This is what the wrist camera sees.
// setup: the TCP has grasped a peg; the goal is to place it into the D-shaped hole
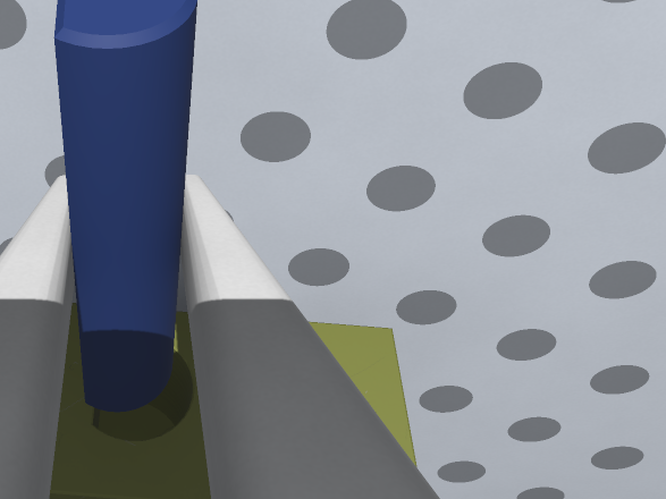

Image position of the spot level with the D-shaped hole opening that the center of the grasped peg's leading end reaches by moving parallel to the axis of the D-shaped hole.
(116, 392)
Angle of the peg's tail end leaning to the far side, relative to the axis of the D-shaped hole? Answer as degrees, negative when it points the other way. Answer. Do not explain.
-3
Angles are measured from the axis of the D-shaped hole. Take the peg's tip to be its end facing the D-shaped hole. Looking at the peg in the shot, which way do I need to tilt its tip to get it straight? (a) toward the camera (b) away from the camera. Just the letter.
a
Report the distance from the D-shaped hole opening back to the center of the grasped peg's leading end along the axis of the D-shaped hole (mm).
13
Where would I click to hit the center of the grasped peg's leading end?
(117, 362)
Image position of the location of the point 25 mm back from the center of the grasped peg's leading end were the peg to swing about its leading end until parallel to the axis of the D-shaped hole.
(121, 294)
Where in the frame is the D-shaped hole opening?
(134, 383)
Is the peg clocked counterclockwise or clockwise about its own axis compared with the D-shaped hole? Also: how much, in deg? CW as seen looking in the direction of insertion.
4 degrees counterclockwise
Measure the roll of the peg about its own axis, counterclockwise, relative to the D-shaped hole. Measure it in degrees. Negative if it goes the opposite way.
4
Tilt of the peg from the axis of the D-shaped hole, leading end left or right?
right
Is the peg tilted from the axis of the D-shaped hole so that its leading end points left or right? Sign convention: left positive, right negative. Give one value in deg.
-2
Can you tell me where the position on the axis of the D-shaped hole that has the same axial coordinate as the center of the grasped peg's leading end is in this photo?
(136, 353)
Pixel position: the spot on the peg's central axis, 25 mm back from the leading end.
(116, 300)
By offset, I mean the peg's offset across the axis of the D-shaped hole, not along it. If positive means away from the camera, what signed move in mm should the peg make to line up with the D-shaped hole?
+3 mm
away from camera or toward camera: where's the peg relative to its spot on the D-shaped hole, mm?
toward camera, 3 mm
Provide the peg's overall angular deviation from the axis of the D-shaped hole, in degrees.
4
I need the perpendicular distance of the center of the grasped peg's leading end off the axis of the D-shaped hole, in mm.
5
